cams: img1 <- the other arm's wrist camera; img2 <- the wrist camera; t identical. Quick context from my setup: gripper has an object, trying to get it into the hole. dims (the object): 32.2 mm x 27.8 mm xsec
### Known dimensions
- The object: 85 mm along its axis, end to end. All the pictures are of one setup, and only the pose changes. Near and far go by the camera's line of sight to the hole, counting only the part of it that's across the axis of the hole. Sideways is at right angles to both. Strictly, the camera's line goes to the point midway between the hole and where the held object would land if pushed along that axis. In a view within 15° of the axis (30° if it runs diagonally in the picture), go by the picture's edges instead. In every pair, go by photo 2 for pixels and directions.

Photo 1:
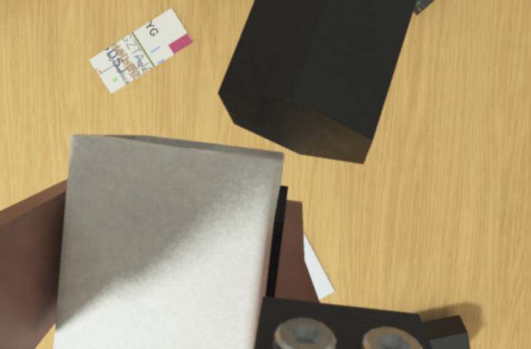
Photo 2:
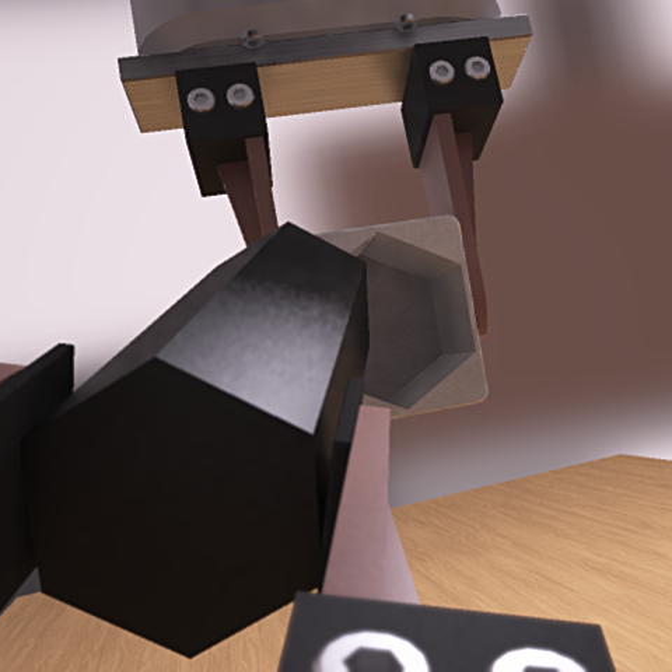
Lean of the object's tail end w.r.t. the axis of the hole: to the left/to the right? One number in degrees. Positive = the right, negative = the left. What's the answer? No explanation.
-9
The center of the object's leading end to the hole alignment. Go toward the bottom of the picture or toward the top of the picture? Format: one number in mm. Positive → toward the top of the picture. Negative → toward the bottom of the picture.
-2.3
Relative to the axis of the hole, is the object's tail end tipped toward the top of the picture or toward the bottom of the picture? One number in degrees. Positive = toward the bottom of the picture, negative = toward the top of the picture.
18
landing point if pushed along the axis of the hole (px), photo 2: (293, 307)
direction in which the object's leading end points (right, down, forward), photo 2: [-0.01, -0.27, 0.96]

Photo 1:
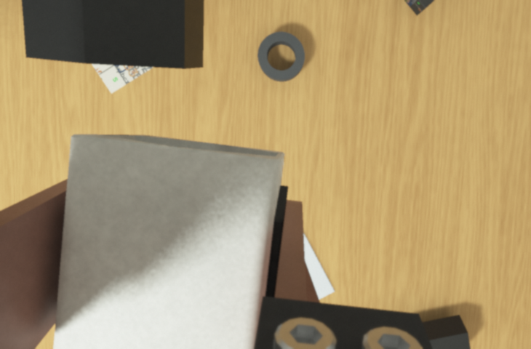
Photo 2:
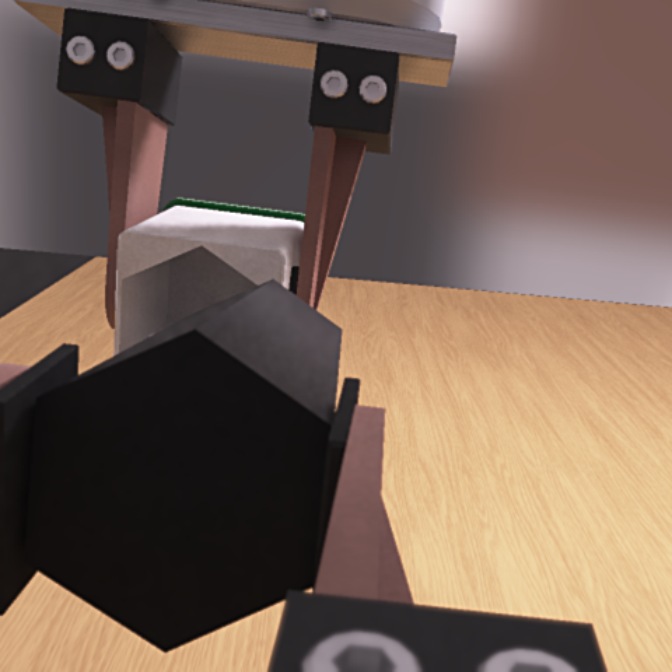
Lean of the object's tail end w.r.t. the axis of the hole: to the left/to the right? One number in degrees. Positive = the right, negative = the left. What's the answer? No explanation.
4
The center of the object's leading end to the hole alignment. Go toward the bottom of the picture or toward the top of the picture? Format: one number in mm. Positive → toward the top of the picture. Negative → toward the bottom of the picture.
2.4
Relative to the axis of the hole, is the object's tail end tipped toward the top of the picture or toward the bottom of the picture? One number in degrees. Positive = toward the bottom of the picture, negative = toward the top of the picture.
-9
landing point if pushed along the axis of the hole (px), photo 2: (276, 342)
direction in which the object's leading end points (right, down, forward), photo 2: [-0.08, -0.12, 0.99]

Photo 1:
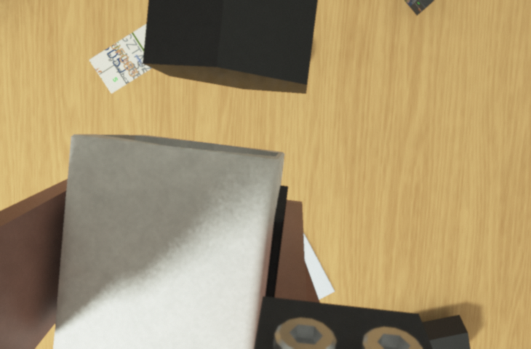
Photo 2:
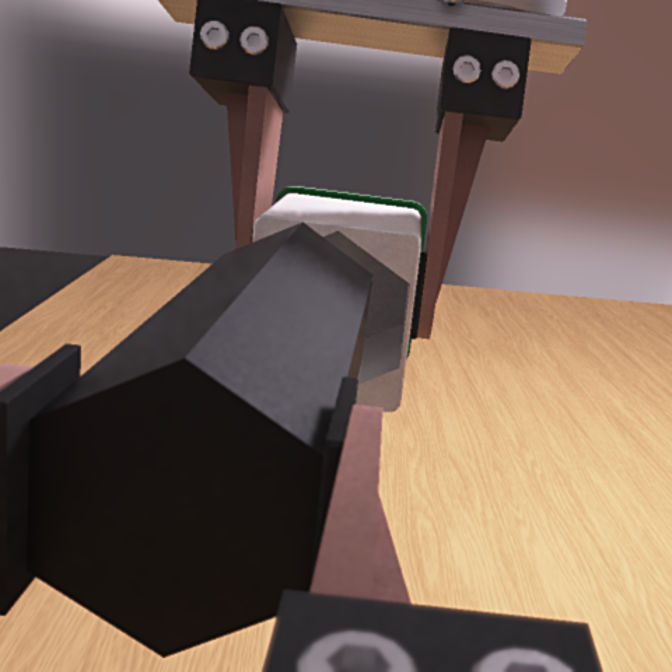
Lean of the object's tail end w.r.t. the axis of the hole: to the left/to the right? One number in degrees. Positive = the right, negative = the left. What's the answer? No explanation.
0
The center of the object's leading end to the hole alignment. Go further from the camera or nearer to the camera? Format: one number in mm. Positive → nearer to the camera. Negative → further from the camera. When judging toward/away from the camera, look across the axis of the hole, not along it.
-2.6
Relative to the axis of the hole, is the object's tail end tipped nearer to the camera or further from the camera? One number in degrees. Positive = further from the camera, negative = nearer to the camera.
0
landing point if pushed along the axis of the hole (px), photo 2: (302, 291)
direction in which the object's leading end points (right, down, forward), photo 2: [-0.01, -0.27, 0.96]

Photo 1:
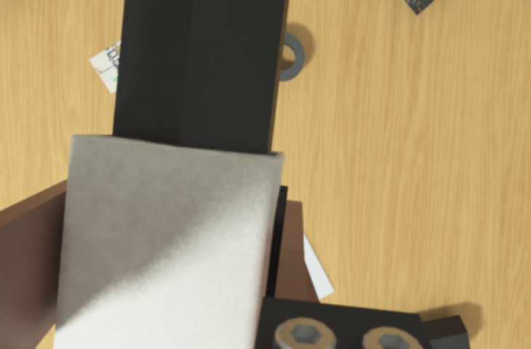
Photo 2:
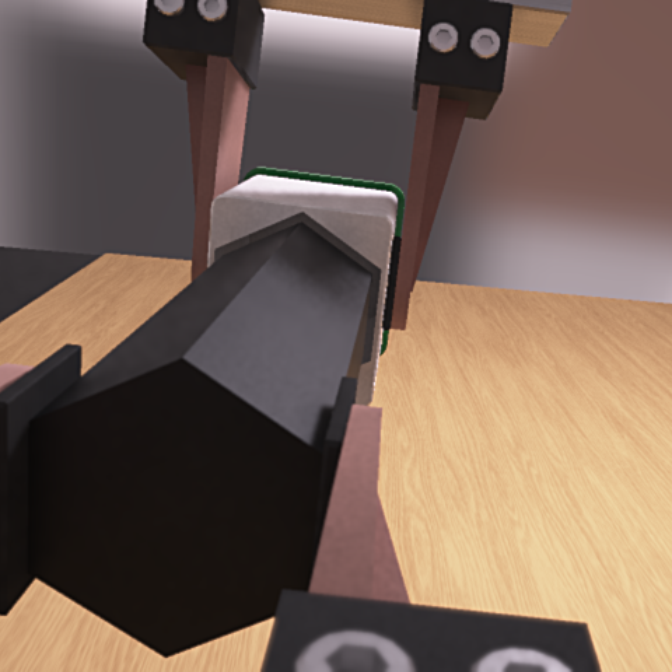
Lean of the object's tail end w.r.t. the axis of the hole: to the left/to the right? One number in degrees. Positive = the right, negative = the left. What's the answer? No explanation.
0
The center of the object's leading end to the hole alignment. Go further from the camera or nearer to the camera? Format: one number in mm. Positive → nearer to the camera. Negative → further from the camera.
0.0
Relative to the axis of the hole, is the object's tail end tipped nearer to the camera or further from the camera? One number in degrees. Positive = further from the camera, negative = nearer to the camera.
0
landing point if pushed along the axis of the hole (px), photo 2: (294, 305)
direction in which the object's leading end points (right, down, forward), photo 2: [-0.01, -0.27, 0.96]

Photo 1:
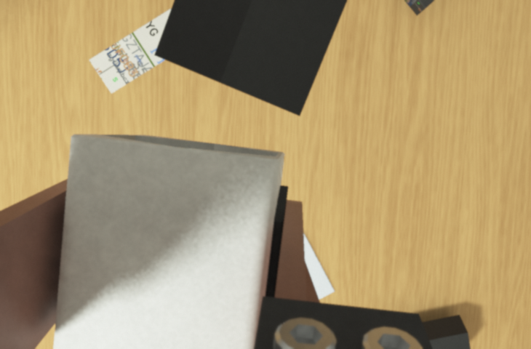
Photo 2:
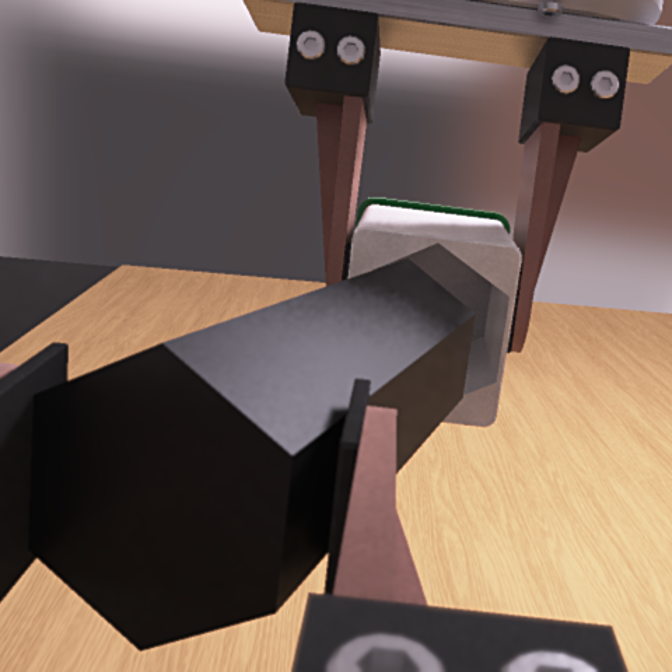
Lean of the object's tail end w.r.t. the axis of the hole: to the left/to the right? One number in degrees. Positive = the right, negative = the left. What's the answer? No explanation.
-15
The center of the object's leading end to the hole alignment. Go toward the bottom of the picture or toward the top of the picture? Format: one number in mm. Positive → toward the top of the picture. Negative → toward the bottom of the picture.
-0.8
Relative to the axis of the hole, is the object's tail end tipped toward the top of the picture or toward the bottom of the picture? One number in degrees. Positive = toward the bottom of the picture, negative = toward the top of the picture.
-4
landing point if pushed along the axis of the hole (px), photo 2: (398, 327)
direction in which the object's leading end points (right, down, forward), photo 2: [0.25, -0.18, 0.95]

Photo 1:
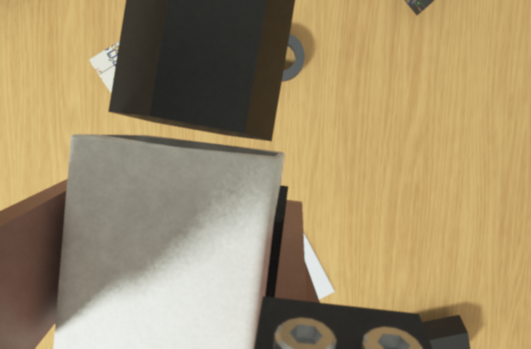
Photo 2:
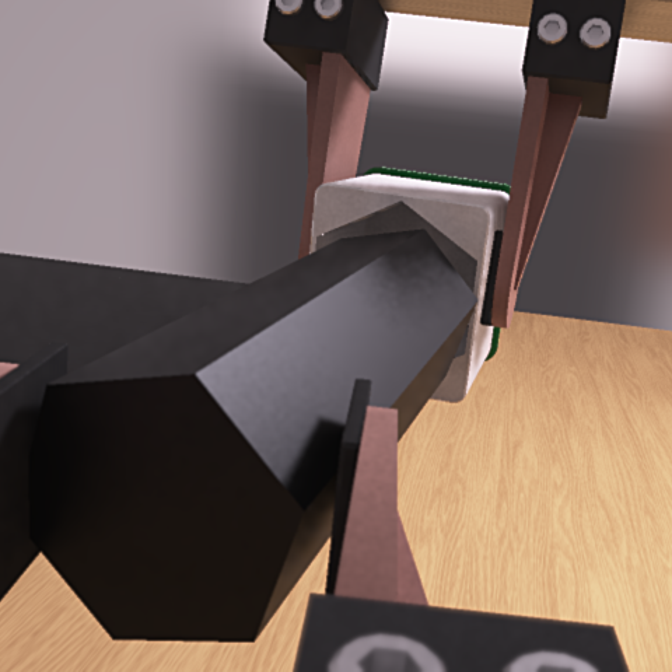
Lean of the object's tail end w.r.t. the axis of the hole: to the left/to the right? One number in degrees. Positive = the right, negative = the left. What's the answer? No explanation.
-3
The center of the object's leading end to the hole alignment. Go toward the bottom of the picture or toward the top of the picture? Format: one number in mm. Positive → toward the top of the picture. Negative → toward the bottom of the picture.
1.7
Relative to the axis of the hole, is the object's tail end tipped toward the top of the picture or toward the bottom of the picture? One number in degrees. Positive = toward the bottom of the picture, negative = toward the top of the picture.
3
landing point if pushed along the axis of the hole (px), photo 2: (398, 304)
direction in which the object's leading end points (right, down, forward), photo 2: [0.24, -0.27, 0.93]
